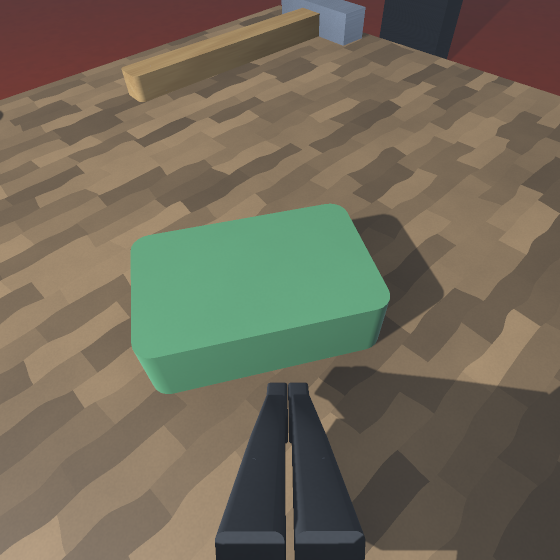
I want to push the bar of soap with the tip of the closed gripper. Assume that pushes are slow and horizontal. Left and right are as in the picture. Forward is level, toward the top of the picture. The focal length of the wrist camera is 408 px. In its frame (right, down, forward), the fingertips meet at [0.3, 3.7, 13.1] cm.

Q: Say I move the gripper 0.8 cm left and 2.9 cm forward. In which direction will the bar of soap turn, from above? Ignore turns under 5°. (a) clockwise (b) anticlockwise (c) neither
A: c

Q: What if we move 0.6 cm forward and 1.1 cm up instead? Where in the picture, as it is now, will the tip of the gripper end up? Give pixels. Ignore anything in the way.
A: [287, 362]

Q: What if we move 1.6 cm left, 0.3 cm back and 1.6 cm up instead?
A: [231, 381]
